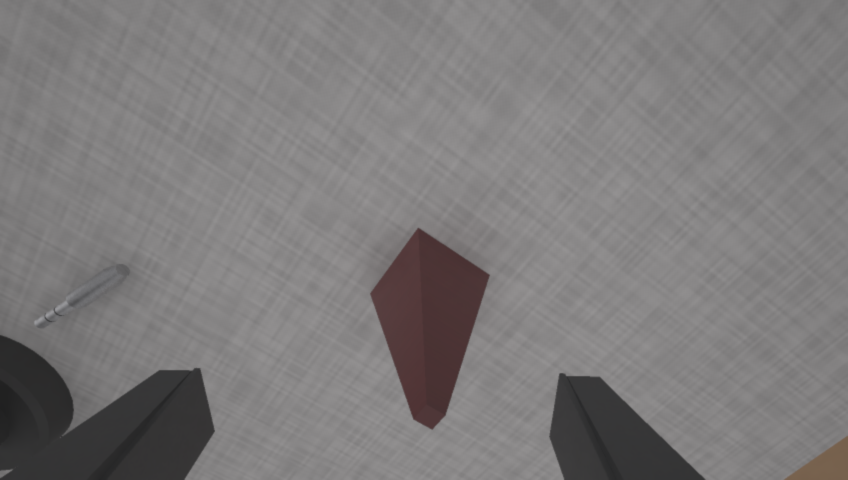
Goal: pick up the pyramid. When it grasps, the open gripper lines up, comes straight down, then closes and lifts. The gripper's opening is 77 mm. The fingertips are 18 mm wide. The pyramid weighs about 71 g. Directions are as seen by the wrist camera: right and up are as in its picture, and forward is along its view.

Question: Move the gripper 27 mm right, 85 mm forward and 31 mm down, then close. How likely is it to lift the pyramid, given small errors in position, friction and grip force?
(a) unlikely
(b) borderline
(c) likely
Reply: a

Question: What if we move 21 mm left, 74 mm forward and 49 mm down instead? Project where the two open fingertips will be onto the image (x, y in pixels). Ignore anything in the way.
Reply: (255, 446) and (443, 449)

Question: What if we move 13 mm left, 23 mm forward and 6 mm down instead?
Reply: (205, 389) and (478, 393)

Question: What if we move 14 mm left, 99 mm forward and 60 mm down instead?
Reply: (293, 441) and (455, 444)

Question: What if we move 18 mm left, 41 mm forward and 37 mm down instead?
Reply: (222, 462) and (457, 466)

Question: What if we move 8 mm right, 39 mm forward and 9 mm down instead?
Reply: (298, 379) and (537, 383)

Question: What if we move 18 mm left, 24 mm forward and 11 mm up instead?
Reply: (193, 325) and (462, 329)

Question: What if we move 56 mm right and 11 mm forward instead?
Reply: (454, 381) and (761, 386)
